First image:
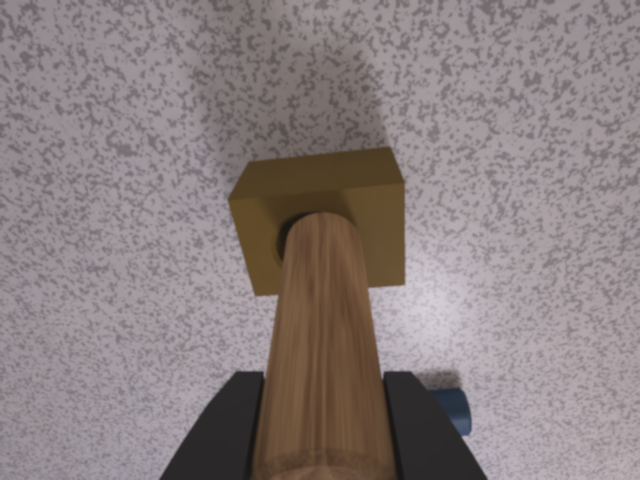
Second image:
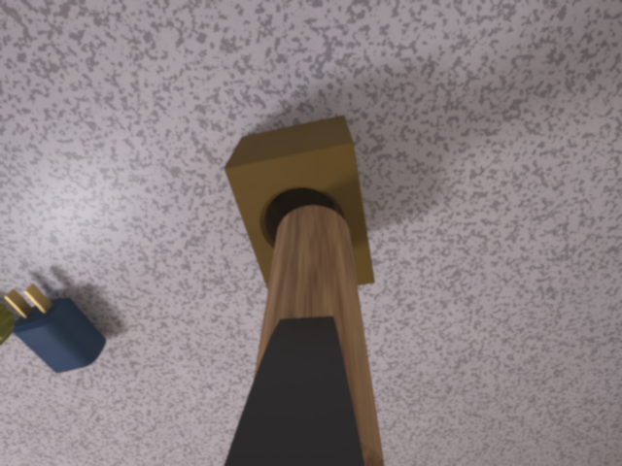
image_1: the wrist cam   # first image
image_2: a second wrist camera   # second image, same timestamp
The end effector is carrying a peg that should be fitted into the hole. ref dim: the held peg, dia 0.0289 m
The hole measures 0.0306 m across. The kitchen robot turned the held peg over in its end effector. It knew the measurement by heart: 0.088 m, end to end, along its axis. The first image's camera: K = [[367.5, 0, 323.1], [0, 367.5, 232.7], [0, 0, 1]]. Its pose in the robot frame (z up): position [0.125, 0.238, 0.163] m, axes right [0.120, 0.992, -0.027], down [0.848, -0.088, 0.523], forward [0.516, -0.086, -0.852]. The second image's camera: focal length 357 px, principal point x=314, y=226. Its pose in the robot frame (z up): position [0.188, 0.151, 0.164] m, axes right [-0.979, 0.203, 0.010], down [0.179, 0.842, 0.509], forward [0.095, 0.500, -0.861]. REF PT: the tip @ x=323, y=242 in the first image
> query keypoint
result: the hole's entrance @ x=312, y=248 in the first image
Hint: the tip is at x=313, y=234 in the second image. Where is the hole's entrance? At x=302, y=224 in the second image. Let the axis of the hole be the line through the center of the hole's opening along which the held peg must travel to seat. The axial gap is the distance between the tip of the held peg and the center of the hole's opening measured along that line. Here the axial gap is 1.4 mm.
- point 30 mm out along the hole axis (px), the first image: x=308, y=299
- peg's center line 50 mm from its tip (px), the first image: x=323, y=341
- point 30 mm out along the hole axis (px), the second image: x=300, y=269
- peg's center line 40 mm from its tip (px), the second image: x=312, y=305
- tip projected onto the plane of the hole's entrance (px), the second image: x=313, y=232
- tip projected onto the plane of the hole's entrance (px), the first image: x=323, y=240
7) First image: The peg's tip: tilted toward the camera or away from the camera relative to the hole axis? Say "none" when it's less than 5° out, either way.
none
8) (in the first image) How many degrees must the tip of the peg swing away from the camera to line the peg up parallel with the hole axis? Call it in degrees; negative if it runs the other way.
0.6
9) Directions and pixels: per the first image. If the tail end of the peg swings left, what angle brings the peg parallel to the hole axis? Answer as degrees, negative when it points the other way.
1.6
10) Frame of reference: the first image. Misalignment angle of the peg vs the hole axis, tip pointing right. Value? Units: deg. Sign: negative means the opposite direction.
-1.6
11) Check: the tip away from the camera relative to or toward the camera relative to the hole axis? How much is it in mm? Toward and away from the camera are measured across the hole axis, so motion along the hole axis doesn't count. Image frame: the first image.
toward, 4 mm
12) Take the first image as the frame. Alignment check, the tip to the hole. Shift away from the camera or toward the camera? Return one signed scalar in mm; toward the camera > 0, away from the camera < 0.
-4
